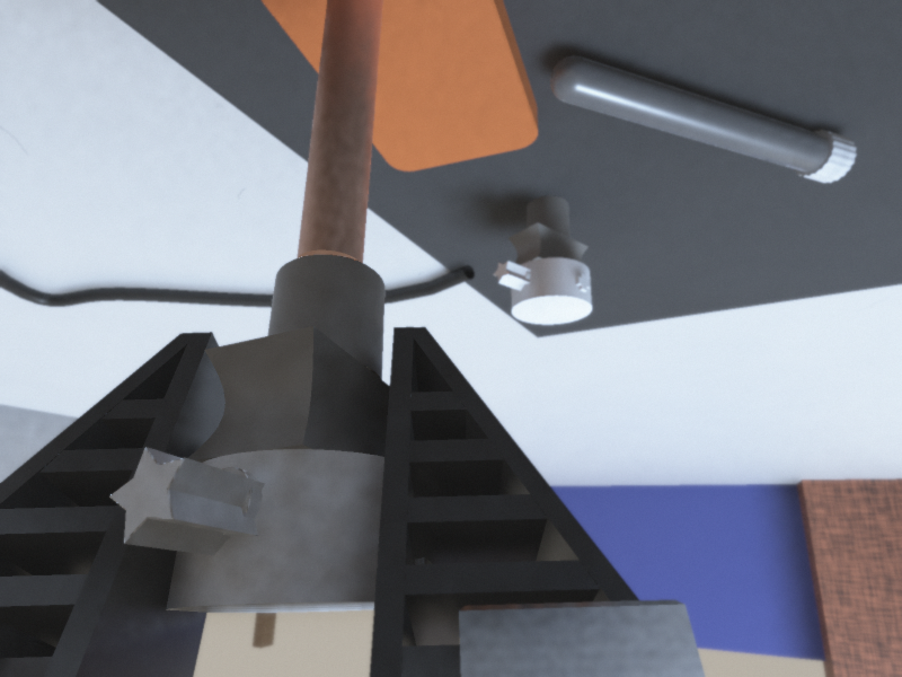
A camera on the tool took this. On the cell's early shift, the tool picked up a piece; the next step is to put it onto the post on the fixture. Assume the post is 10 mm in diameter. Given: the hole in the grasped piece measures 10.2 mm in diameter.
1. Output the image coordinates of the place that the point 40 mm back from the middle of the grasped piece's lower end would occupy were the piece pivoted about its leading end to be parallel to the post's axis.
(300, 604)

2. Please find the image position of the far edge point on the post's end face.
(328, 277)

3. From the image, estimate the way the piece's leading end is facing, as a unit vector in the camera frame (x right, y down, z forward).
[-0.03, -0.89, 0.45]

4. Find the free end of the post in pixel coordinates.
(329, 264)

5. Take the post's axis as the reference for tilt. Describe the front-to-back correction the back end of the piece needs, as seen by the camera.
Leaning away from the camera

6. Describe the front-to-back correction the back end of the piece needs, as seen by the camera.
Leaning away from the camera

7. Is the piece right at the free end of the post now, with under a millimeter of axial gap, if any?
No

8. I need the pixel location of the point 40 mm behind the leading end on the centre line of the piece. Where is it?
(304, 607)

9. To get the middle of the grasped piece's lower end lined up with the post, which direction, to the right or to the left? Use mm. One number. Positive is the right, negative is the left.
-0.4

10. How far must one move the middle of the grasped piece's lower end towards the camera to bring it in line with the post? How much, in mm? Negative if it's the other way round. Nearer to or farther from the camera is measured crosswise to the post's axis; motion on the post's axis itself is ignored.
-8.2

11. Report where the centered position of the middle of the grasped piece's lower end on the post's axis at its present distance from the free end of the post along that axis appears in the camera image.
(326, 305)

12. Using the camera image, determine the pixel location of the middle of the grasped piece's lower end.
(331, 284)

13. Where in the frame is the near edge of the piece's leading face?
(334, 253)

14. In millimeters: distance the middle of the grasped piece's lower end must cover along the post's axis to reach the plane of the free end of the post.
6.6 mm

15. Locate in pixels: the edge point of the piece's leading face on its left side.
(275, 278)

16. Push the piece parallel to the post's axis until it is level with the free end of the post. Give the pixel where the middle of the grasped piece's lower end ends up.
(335, 240)

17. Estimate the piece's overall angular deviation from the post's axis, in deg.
9 degrees
